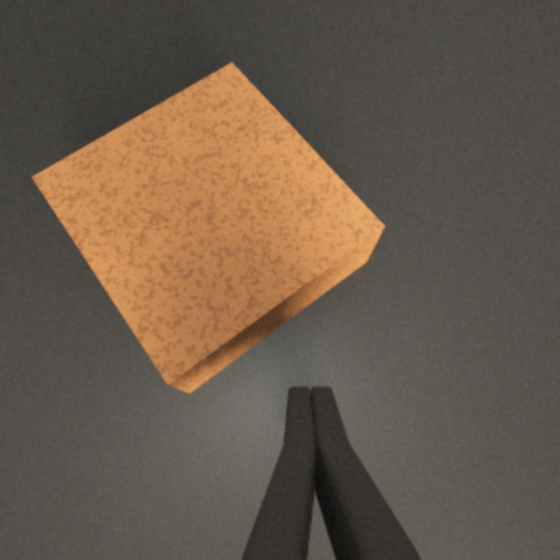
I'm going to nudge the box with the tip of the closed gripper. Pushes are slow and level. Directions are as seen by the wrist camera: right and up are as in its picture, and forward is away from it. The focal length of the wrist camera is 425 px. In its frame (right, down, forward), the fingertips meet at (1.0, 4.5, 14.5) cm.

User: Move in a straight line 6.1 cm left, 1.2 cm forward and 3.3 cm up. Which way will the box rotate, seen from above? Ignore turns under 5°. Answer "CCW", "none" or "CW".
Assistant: CW
